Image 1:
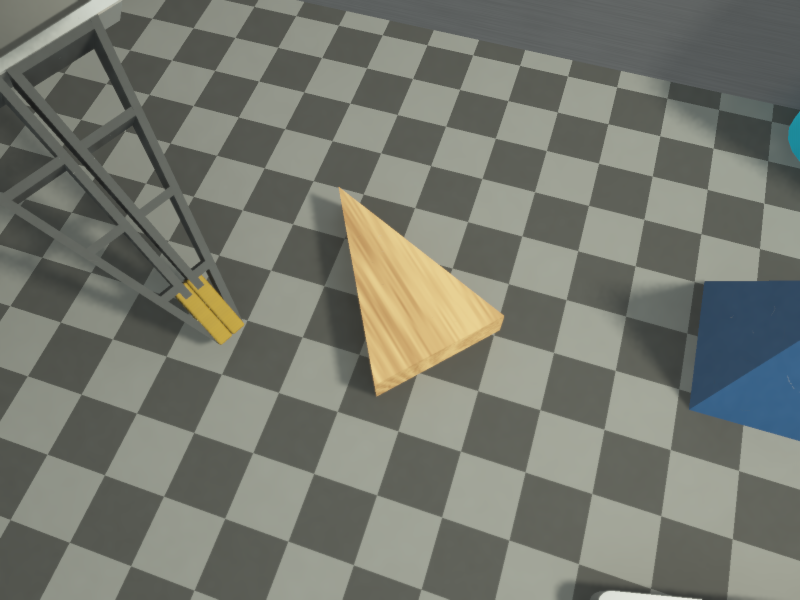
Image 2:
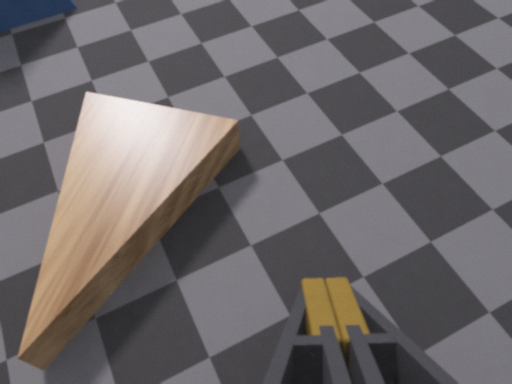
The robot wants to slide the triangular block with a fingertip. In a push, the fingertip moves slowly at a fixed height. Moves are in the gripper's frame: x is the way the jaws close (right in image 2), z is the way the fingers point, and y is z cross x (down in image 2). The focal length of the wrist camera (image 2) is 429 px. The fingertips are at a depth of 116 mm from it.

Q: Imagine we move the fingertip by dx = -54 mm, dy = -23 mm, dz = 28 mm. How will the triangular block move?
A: It slides along with almost no turn.
